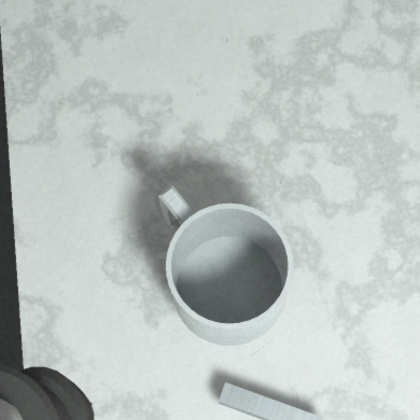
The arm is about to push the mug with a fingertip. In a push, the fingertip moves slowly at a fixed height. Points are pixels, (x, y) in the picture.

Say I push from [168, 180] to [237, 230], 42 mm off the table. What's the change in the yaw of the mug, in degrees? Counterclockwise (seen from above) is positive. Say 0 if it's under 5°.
-12
